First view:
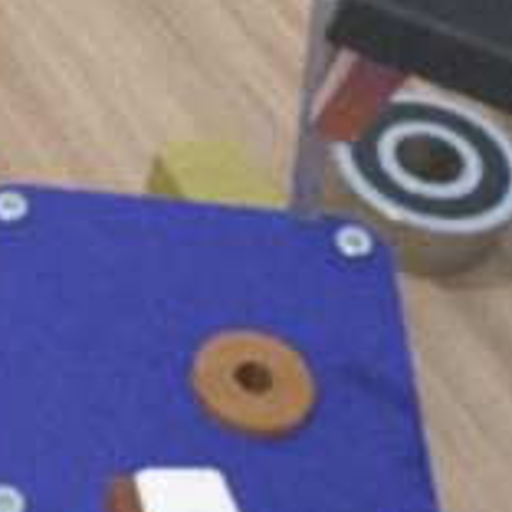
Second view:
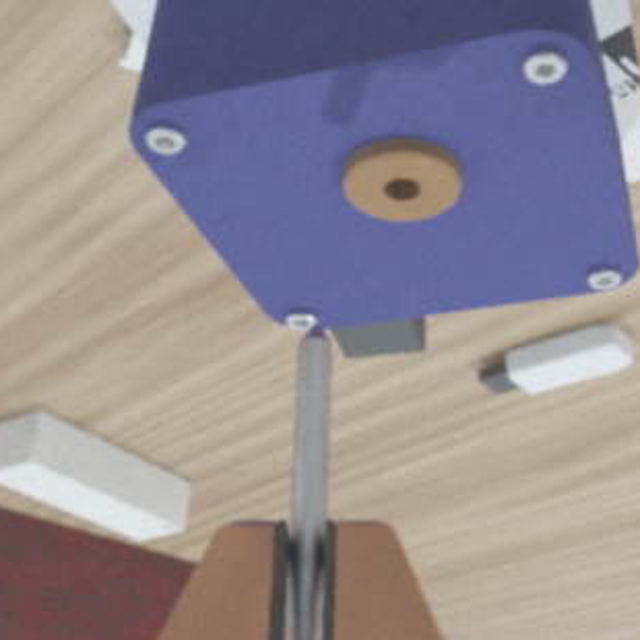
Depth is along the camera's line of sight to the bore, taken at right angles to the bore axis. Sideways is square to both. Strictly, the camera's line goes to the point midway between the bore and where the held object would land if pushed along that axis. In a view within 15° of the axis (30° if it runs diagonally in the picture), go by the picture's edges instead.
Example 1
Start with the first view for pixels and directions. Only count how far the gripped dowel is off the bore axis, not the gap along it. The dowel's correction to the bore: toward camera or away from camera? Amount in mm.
Toward camera, 10.0 mm.

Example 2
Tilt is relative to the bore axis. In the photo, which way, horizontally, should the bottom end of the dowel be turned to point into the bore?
Left

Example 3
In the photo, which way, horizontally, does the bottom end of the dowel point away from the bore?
Right
